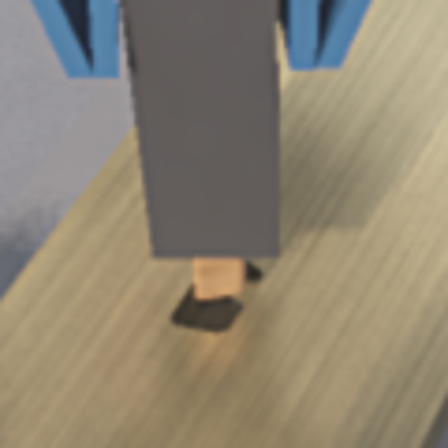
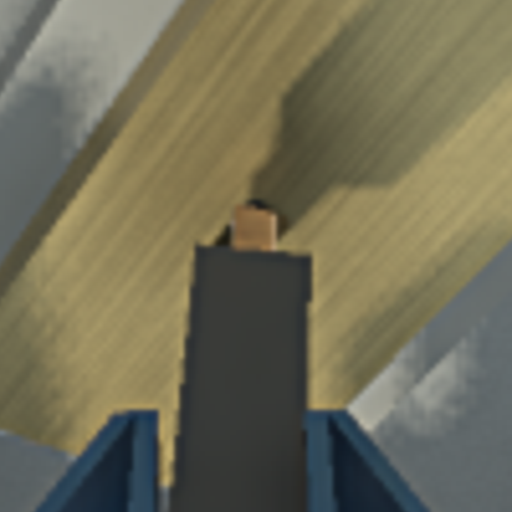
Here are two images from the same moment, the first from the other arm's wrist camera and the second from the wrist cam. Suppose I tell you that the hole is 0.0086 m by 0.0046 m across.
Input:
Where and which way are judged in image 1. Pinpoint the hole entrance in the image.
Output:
(218, 293)
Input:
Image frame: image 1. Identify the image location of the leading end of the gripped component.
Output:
(221, 262)
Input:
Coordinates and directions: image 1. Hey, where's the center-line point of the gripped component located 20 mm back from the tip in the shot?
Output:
(208, 63)
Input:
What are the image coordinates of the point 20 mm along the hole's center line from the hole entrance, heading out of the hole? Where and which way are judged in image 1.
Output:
(217, 97)
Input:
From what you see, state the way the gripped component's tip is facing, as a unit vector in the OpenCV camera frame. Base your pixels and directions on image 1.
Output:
[0.08, 0.67, 0.74]
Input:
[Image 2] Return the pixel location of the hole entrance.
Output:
(248, 237)
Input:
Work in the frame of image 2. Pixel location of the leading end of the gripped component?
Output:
(252, 237)
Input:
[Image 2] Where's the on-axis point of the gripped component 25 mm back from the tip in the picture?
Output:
(236, 484)
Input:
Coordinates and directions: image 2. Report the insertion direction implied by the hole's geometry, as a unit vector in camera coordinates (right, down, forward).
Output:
[0.01, -0.78, 0.63]
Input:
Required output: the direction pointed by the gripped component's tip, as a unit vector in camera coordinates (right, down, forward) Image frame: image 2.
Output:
[0.05, -0.78, 0.63]
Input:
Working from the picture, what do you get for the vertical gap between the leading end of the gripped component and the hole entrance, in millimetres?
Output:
1.5 mm
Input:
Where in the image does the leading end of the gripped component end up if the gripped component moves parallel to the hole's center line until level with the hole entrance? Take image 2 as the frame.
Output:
(252, 223)
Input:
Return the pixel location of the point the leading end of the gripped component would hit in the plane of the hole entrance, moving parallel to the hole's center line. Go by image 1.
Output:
(221, 276)
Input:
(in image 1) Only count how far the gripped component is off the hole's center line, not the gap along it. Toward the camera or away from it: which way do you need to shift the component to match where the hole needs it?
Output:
Toward
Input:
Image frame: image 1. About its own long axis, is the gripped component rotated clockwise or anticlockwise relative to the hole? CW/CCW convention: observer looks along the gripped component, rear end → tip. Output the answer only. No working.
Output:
anticlockwise
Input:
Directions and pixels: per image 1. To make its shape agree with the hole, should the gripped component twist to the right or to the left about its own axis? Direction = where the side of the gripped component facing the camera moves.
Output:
left
